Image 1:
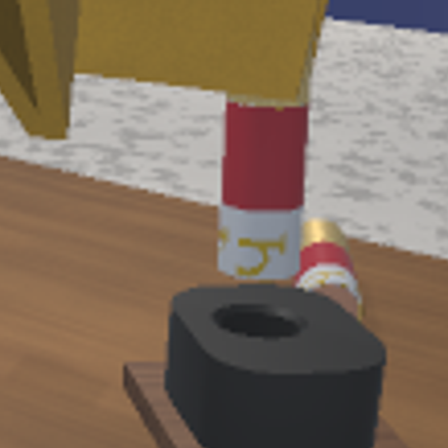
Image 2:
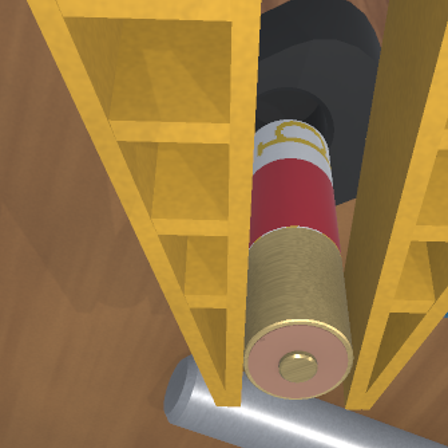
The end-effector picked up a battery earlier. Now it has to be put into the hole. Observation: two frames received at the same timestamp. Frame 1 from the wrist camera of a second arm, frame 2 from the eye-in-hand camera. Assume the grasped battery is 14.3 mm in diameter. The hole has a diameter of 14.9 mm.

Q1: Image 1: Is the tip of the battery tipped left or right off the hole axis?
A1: Right
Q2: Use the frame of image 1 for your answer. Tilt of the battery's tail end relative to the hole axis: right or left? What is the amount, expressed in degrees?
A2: 2.1 degrees left
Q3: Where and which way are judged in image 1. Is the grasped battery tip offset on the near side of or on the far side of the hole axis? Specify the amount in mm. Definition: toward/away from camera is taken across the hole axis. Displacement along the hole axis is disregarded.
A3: 0.1 mm to the far side
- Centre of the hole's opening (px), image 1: (259, 320)
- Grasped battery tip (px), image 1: (258, 269)
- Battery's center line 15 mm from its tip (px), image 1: (263, 186)
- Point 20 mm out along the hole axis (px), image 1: (270, 212)
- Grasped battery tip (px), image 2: (286, 157)
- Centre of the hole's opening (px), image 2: (285, 133)
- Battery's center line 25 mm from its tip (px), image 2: (291, 246)
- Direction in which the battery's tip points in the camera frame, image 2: [0.01, -0.73, 0.69]
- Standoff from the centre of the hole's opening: 9.4 mm
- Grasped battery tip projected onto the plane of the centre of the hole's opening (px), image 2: (285, 127)
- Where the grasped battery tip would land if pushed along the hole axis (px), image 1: (253, 319)
